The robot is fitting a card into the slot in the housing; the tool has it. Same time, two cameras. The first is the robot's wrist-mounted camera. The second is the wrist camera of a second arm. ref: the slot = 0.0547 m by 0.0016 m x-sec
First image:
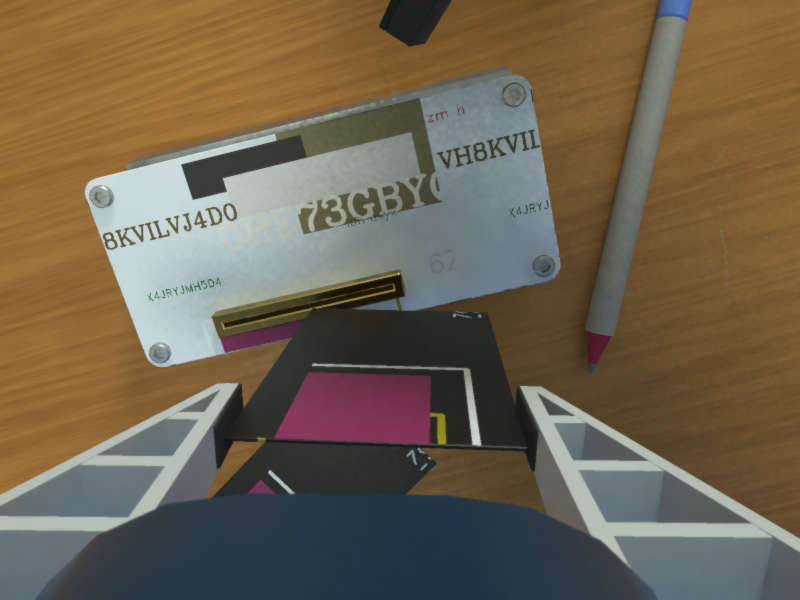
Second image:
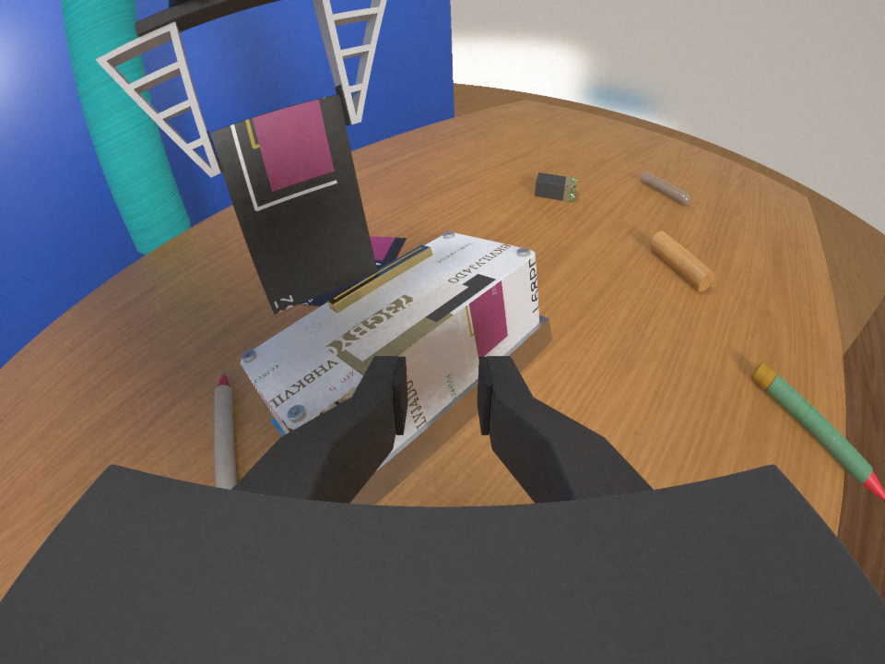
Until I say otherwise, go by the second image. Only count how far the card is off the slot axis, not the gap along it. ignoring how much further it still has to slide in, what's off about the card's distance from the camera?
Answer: it's too close
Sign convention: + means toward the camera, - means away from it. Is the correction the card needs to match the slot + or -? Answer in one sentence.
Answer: The correction is -.
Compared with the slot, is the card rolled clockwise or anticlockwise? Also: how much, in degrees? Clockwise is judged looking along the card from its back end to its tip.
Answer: Clockwise, 13.9°
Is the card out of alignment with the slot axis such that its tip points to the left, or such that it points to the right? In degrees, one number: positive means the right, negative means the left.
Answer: -3.2
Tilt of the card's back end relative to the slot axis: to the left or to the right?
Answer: Right
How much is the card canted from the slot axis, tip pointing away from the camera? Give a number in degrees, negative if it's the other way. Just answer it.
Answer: +1.5
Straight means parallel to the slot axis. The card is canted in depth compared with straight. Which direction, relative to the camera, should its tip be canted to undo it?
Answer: Toward the camera
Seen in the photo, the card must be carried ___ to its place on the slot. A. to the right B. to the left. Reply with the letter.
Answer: A
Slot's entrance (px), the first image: [307, 306]
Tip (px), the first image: [399, 311]
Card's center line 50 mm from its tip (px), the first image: [388, 370]
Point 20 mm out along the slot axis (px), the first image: [297, 328]
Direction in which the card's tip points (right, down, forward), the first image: [0.05, -0.26, 0.97]
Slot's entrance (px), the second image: [381, 271]
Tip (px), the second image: [326, 292]
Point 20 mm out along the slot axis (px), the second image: [370, 234]
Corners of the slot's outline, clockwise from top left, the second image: [335, 297], [420, 248], [422, 248], [337, 298]
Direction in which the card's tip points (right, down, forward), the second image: [0.13, 0.79, 0.60]
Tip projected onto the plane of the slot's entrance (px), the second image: [327, 294]
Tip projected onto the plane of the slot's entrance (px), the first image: [399, 310]
